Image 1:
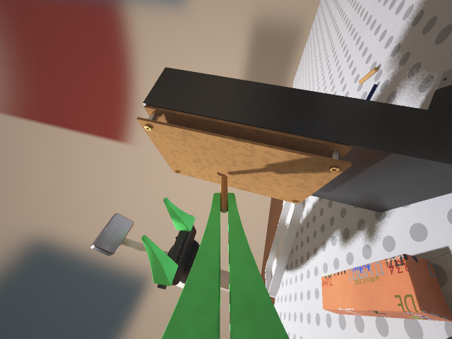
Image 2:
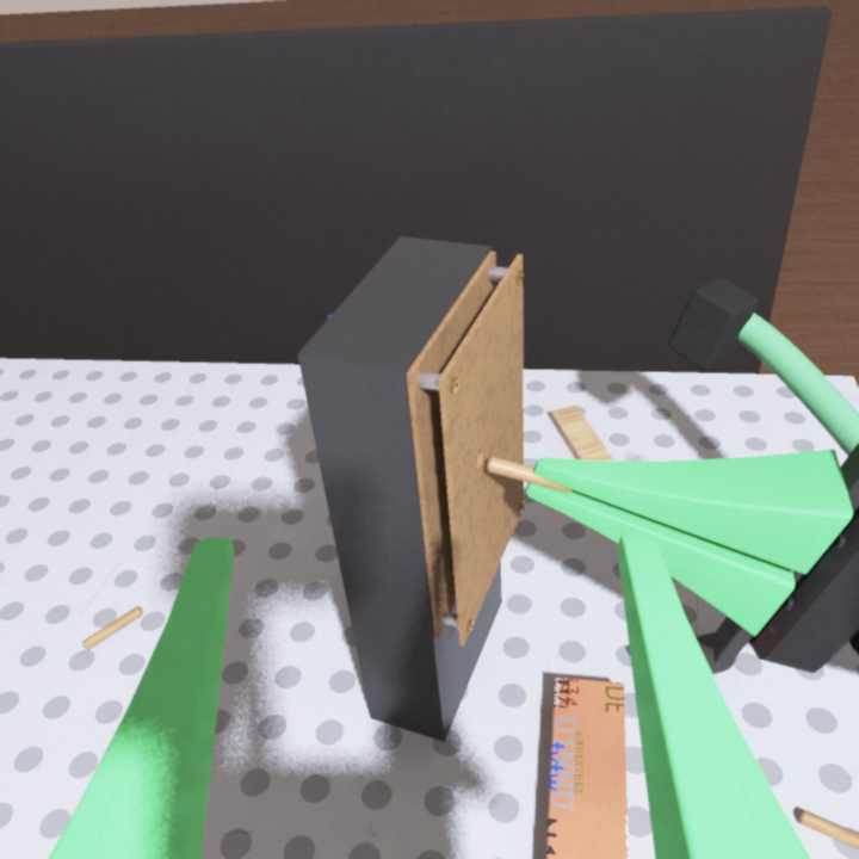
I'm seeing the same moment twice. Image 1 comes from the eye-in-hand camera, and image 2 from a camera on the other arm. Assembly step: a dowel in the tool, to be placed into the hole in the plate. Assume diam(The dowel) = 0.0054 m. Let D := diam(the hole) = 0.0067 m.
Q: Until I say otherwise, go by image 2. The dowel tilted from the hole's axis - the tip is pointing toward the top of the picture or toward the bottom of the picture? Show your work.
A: Tip at [487, 463]
20 mm back along its center line: [544, 478]
If it were straight, that would be at [544, 474]
The difference has a component of 3.9 px toward the bottom of the picture
At about 2.98 px/mm, that's 3.9 / 2.98 = 1.3 mm
Its rear end leans asin(1.3 / 20) = 4° that way, so its tip points toward the top of the picture
Answer: Up
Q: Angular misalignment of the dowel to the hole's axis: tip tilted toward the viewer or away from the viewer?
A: Toward
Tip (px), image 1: [223, 176]
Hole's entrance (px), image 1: [221, 174]
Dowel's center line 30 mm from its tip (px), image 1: [224, 211]
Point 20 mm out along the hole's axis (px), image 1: [214, 197]
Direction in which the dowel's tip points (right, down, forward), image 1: [0.00, -0.80, 0.60]
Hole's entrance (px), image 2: [478, 460]
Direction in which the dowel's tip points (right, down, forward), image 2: [-0.97, -0.26, -0.01]
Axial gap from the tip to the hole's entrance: 2.1 mm
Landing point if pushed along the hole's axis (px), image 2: [481, 462]
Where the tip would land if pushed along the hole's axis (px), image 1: [224, 174]
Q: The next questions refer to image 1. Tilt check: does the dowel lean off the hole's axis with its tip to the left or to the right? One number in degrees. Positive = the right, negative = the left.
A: -14
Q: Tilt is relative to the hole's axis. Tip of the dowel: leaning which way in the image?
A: Left
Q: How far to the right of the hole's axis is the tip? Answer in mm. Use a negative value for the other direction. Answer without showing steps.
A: 2.5
